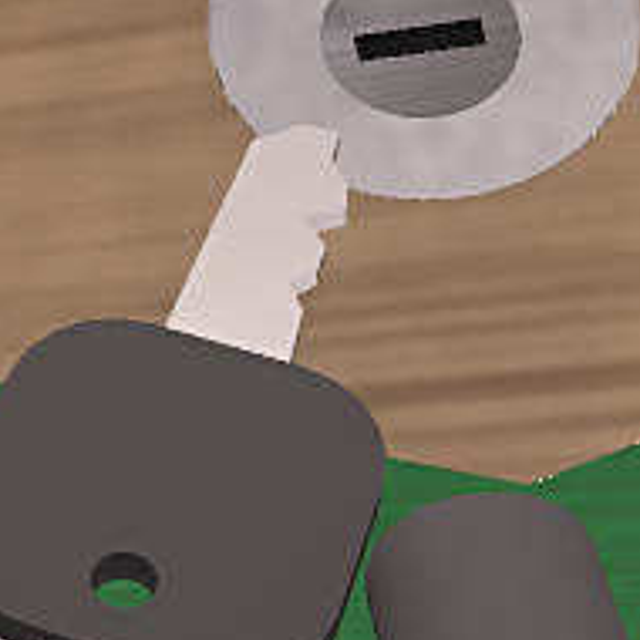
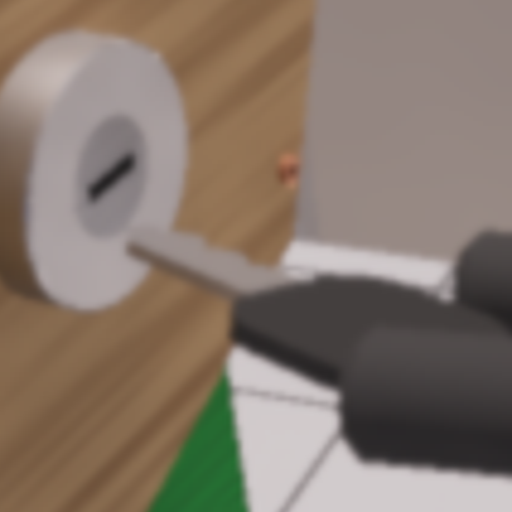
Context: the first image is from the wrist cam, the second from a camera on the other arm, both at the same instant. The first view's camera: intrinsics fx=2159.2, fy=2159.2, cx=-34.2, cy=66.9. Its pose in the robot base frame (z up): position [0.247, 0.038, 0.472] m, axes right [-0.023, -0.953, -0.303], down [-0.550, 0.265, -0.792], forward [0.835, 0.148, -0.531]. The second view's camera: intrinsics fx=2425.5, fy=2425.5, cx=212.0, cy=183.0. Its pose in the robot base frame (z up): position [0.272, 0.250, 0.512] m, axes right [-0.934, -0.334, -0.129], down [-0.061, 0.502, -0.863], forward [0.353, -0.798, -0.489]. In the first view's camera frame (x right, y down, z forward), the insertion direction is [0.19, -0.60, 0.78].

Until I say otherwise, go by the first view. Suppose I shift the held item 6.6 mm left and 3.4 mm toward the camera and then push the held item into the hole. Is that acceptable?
Not yet. That move goes the wrong way. Tilt the held item's rear end 13 degrees right and 4 degrees toward the camera, pivoting on its tip. Turn it 17 degrees counterclockwise, as seen from its rear end. Move the held item 6.6 mm right and 3.4 mm toward the camera. Then push it straight in.
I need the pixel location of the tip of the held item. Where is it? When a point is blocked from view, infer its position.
[321, 137]
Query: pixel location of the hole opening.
[419, 39]
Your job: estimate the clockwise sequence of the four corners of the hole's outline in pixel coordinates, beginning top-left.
[352, 35], [480, 17], [486, 44], [359, 62]
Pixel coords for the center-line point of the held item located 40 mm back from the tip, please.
[138, 559]
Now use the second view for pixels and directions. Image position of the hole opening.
[111, 177]
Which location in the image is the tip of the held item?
[137, 233]
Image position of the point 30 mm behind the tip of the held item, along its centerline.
[332, 317]
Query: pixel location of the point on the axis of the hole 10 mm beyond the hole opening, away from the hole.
[183, 192]
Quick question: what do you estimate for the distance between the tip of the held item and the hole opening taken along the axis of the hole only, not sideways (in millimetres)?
8.2 mm
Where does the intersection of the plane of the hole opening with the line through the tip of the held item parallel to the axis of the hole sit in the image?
[78, 220]
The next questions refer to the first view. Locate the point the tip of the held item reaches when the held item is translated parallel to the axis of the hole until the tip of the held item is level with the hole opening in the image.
[328, 70]
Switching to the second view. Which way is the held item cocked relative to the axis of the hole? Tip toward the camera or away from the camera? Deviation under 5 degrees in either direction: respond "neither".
away
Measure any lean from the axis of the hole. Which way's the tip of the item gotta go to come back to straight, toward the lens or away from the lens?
Toward
